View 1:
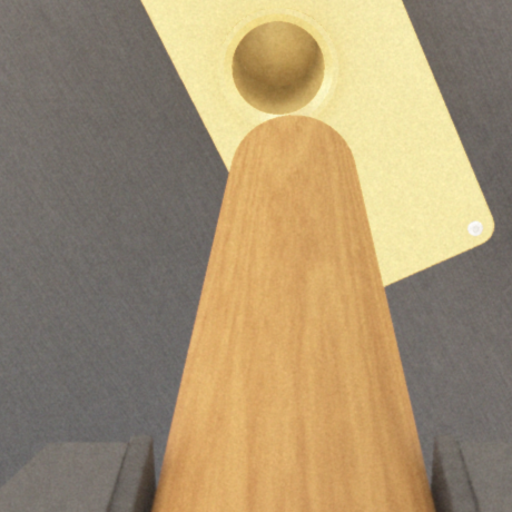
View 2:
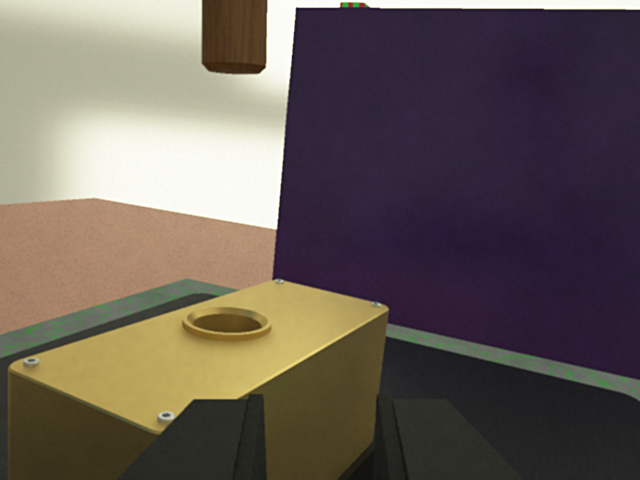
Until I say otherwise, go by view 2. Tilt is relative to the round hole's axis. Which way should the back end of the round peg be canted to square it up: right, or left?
It should be canted right.
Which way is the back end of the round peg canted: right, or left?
It's canted left.
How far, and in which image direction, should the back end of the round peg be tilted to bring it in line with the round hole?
3° to the right
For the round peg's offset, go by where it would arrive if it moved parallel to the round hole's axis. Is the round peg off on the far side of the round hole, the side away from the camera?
No
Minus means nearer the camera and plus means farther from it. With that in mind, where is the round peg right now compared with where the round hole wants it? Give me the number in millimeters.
-3.9 mm
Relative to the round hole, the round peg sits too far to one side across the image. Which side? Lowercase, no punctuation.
left
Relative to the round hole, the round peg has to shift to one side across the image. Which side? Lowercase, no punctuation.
right
